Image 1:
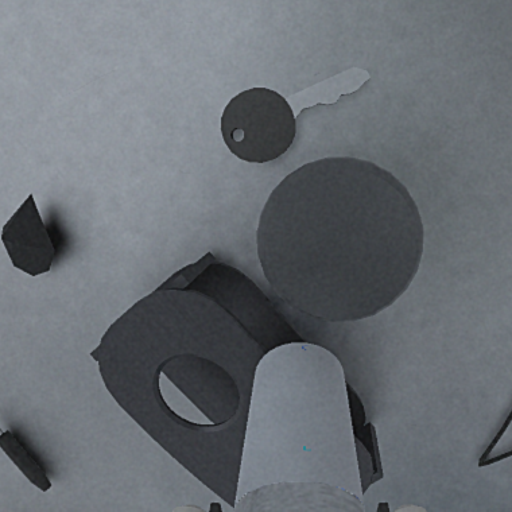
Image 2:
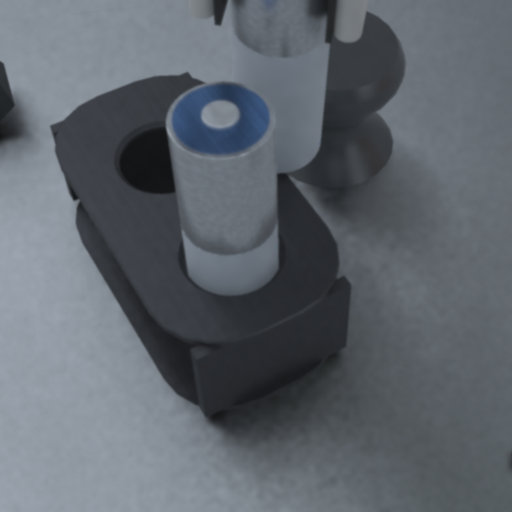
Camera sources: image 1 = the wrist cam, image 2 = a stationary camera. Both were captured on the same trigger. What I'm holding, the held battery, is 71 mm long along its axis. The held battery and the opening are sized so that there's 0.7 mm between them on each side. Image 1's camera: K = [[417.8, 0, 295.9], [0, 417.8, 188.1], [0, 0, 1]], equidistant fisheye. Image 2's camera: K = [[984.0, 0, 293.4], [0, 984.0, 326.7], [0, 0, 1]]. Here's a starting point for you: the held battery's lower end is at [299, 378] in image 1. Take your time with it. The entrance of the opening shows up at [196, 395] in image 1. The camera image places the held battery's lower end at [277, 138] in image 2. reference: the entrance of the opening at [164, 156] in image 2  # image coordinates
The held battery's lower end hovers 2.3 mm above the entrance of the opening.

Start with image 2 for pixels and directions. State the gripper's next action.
Tilt the held battery's tail end 7.7 degrees away from the viewer, pivoting on its tip. Move the held battery 28 mm to the left and 1 mm toward the viewer. Then slide it straight in.
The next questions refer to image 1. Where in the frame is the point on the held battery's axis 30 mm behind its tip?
[299, 472]
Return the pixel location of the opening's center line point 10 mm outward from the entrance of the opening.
[185, 415]
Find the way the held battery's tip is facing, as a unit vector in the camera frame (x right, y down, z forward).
[0.01, -0.19, 0.98]
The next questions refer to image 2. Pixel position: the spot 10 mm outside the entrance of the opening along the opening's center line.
[159, 126]
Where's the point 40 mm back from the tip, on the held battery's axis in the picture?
[281, 20]
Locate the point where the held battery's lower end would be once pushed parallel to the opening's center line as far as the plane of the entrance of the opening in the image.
[277, 145]
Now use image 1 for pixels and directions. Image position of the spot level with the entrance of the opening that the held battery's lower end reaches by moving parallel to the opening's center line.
[300, 373]
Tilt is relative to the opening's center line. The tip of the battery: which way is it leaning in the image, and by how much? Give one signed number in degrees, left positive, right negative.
5.2°
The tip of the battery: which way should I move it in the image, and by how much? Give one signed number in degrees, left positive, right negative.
-5.2°
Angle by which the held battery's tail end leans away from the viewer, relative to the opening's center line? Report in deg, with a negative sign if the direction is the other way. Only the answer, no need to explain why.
5.8
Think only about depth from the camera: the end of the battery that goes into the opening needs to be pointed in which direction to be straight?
Away from the camera
